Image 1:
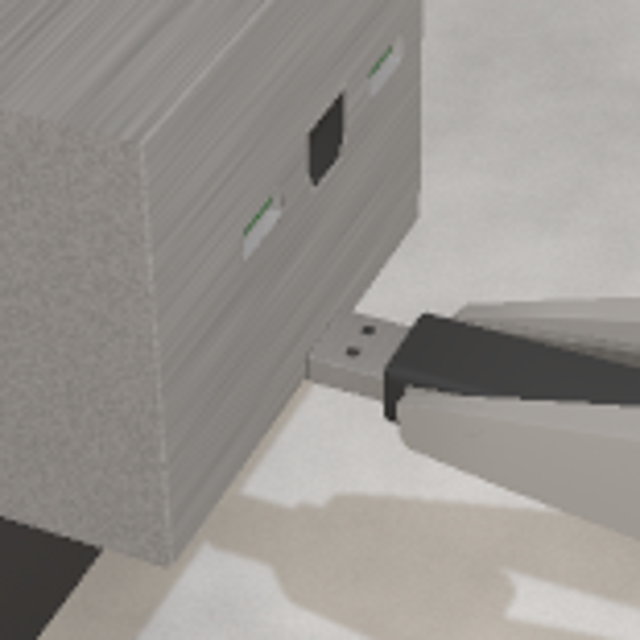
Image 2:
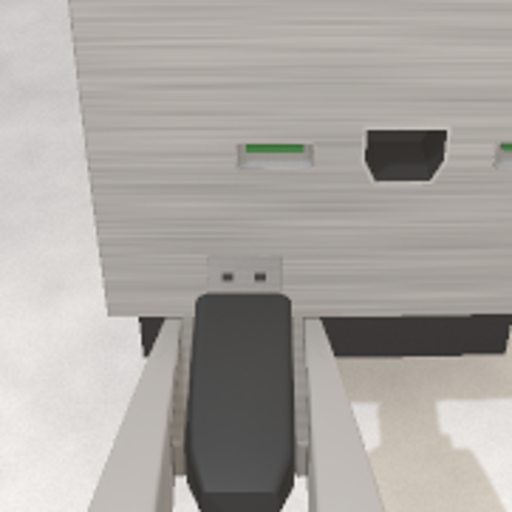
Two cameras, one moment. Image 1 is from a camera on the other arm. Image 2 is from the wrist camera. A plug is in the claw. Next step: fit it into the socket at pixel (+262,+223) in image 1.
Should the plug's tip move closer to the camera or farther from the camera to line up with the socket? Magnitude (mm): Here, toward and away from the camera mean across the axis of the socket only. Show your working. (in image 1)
Image 1: tip at [323, 344], socket at [262, 223]
Image 2: tip at [244, 264], socket at [274, 156]
Let g be the gap along the axis, d the offset away from image 1's camera, and s the offset downward in image 1
s ≈ 14.0 mm
In image 1 it looks 12.3 mm out along the axis: 0.93 g + 0.36 d - 0.01 s = 12.3
In image 2 it looks -5.3 mm across the axis (right is positive): 0.76 d - 0.66 s = -5.3
Solving: g = 11.4 mm, d = 5.2 mm
So: Closer, 5.2 mm

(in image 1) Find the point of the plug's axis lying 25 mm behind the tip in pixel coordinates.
[491, 389]

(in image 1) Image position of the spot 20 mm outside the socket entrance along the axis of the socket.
[395, 257]

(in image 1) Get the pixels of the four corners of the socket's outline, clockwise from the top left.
[281, 184], [282, 214], [243, 263], [242, 233]

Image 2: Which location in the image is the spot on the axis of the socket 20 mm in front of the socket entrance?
[275, 232]

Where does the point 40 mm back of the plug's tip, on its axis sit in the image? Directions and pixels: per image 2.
[240, 453]

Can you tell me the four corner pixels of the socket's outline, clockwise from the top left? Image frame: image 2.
[236, 143], [312, 143], [312, 168], [237, 168]

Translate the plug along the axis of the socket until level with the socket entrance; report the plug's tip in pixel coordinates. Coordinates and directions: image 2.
[245, 221]

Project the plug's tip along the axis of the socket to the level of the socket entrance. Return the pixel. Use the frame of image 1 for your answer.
[249, 324]
